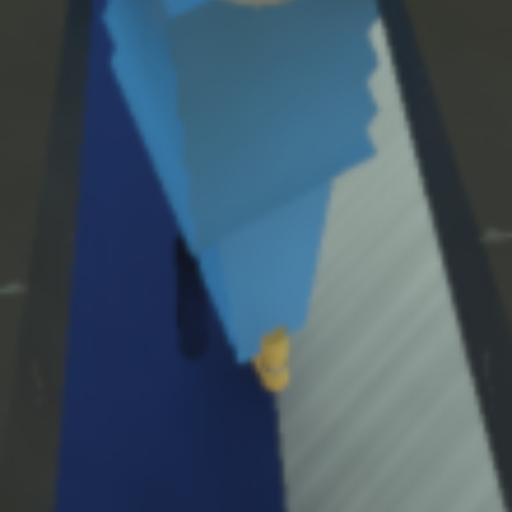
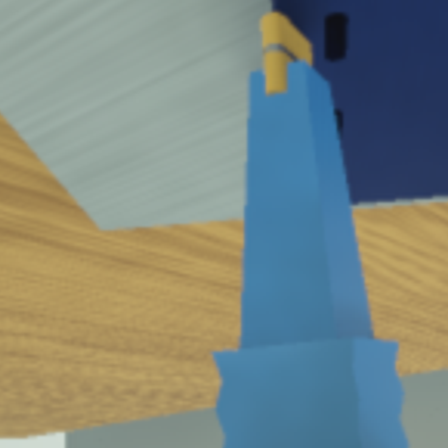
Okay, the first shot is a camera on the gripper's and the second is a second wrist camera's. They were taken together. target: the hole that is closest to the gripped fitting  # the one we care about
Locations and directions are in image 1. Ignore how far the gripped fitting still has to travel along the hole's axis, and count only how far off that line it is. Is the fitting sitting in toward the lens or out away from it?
in
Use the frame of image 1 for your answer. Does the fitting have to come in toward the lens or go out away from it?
out
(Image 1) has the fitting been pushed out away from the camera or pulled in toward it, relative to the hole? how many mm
pulled in toward the camera, 4 mm
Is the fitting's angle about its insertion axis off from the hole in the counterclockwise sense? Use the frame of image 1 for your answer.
Yes.
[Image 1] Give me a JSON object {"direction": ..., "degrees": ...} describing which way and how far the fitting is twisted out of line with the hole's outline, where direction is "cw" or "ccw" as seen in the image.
{"direction": "ccw", "degrees": 22}
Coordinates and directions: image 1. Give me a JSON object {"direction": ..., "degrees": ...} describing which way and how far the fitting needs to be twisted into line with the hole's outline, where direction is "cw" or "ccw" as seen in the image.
{"direction": "cw", "degrees": 22}
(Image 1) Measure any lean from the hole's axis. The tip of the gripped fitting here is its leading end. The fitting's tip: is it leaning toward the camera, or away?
toward
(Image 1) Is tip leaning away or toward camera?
toward
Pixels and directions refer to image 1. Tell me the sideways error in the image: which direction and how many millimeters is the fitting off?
Right, 5 mm
